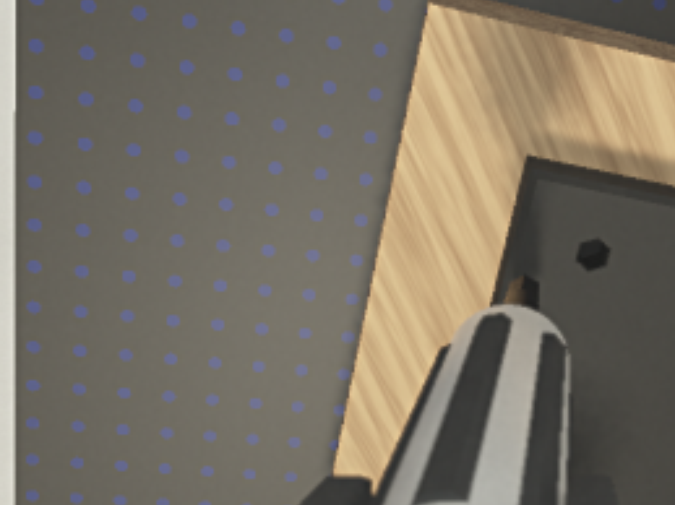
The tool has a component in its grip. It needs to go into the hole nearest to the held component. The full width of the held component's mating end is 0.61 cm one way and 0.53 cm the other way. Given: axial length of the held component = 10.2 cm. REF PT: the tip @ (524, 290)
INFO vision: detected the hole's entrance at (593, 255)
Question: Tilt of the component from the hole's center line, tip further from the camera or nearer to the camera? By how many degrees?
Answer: 10° further

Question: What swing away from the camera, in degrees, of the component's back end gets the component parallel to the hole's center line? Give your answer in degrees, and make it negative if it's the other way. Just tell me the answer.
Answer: 10

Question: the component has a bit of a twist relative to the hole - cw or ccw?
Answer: ccw

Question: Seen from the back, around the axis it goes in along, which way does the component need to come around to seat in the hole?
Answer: Clockwise

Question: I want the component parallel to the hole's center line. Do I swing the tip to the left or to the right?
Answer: left

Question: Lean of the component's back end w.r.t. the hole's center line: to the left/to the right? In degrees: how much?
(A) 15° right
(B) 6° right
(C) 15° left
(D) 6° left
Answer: D

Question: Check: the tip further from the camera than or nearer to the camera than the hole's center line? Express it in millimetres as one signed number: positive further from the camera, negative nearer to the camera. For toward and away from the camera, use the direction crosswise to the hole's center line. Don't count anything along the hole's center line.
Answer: 0.7

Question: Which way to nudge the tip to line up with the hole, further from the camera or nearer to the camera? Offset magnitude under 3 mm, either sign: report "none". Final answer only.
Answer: none
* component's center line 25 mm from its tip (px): (515, 331)
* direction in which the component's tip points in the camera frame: [0.00, -0.18, 0.98]
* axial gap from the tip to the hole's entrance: 4.4 mm
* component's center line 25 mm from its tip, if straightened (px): (538, 351)
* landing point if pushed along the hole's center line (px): (522, 281)
